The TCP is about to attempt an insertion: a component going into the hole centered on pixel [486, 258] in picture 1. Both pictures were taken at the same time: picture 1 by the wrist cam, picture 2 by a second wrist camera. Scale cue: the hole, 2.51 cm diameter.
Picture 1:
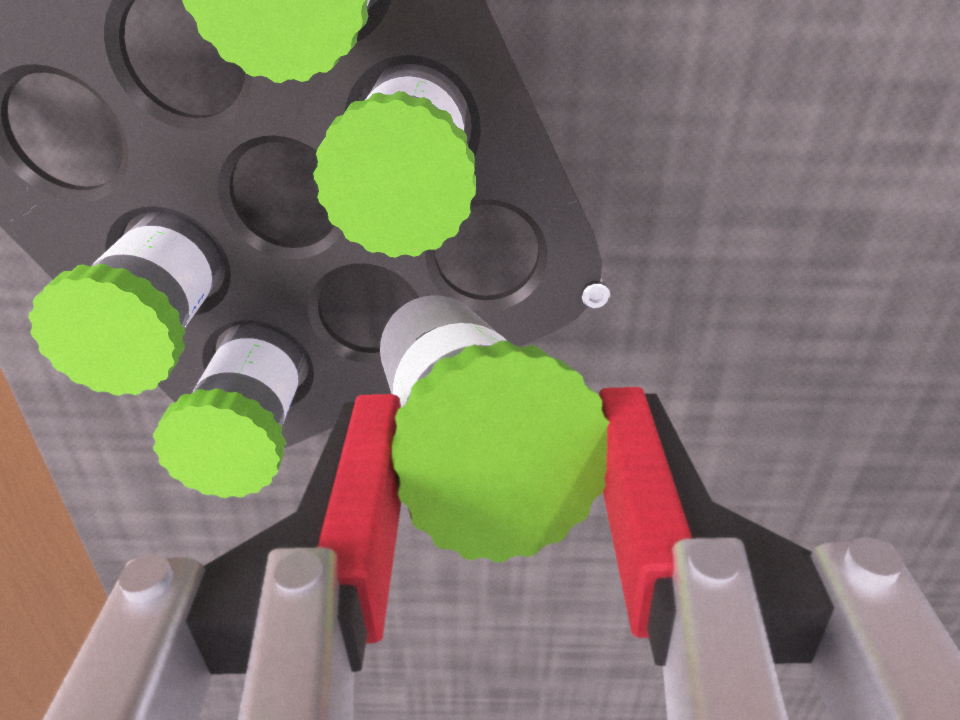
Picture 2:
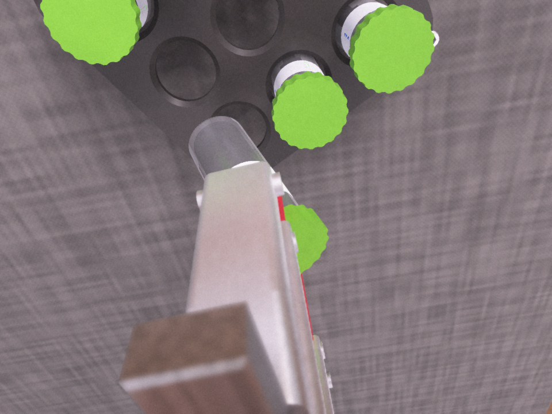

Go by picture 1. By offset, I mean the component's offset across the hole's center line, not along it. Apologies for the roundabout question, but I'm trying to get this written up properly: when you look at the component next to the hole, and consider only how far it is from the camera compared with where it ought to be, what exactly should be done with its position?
Move it closer to the camera
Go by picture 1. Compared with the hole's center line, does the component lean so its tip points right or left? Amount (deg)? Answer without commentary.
12° left
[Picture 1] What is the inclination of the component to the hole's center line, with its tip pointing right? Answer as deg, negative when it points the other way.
-12
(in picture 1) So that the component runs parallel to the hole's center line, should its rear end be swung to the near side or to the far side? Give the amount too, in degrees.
20° to the far side
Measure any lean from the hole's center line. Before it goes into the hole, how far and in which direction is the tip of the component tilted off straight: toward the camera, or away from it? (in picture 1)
20° away from the camera
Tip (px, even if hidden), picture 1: (433, 347)
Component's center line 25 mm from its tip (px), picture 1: (455, 381)
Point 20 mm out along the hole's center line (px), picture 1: (486, 299)
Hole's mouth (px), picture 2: (239, 132)
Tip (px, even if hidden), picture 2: (216, 140)
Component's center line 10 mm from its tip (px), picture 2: (225, 155)
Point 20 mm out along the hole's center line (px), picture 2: (239, 152)
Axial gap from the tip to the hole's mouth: 29.1 mm
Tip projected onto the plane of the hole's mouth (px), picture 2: (219, 112)
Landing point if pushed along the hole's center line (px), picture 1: (440, 282)
